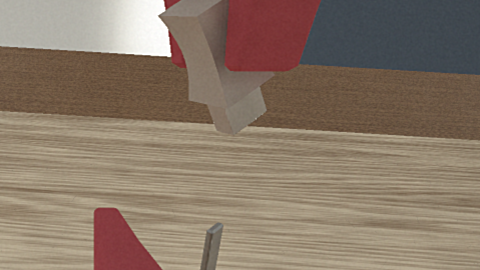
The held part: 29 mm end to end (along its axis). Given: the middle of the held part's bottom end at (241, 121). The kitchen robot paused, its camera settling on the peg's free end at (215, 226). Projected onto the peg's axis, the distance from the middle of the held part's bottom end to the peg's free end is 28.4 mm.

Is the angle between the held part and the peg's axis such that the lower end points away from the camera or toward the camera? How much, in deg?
away, 14°
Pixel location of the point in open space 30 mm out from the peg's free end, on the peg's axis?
(235, 111)
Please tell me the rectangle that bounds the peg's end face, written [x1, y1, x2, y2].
[209, 222, 221, 230]
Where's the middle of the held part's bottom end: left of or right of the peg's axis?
right
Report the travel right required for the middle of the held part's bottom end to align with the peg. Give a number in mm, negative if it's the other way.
-1.7
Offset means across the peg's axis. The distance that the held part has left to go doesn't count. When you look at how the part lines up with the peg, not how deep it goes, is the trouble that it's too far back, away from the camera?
No
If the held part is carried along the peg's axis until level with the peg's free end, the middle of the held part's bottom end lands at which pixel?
(221, 230)
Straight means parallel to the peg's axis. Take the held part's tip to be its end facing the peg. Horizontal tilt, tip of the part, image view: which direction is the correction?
Left
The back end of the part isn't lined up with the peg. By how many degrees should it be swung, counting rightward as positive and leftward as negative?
+24°
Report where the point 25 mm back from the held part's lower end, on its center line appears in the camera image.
(207, 18)
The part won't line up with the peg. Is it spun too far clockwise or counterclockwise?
It's spun 23° too far clockwise.
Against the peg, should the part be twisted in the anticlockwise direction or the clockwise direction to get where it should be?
anticlockwise
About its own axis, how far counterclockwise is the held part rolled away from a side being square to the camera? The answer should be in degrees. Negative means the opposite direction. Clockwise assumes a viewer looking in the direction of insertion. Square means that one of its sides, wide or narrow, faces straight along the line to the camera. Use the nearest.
35
